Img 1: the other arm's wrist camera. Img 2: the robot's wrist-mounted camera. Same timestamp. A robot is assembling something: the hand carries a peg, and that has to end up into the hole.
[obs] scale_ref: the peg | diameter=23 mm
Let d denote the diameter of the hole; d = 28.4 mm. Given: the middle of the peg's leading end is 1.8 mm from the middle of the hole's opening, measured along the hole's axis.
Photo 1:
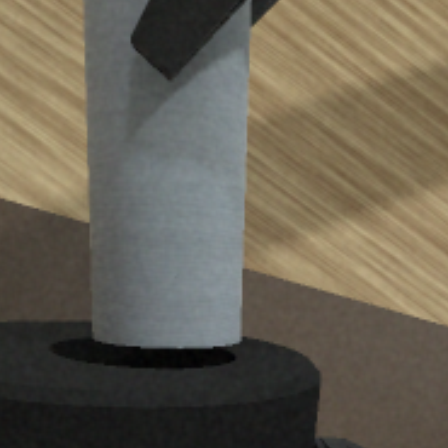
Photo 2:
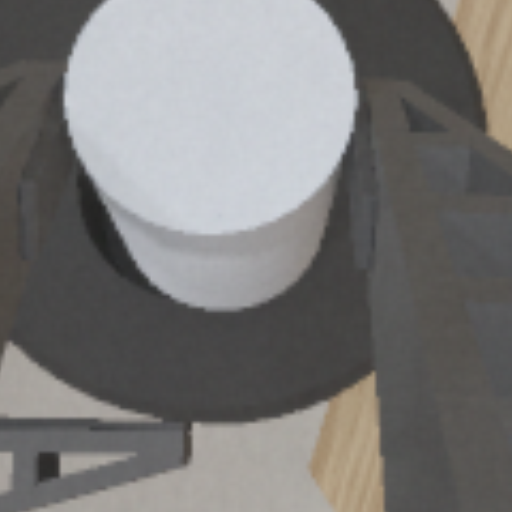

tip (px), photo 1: [167, 338]
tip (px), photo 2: [225, 210]
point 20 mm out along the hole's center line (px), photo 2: [190, 144]
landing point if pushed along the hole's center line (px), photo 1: [166, 349]
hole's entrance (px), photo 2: [203, 181]
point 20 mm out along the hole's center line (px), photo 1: [147, 212]
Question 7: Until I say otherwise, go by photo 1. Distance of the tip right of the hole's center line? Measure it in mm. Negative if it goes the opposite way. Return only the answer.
+3.5
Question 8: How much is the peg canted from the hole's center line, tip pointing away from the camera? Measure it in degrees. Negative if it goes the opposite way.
-1
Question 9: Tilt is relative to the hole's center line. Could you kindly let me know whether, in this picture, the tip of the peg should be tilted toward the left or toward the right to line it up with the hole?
The tip should be tilted toward the left.
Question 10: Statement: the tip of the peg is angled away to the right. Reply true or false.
true
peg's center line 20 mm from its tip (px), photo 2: [220, 170]
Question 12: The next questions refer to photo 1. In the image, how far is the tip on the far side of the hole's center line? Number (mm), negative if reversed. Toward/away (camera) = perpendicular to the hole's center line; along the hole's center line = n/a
+2.9
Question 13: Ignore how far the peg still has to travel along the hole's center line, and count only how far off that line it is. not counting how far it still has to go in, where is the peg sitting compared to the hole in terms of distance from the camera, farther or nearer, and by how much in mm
farther, 2.9 mm
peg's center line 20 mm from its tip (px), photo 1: [167, 201]
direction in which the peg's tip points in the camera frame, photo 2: [-0.16, 0.23, 0.96]
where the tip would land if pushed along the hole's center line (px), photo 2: [225, 212]
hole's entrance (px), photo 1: [143, 351]
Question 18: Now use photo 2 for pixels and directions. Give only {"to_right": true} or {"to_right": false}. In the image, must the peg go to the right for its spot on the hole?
{"to_right": false}
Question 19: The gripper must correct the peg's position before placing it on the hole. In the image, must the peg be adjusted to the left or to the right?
To the left
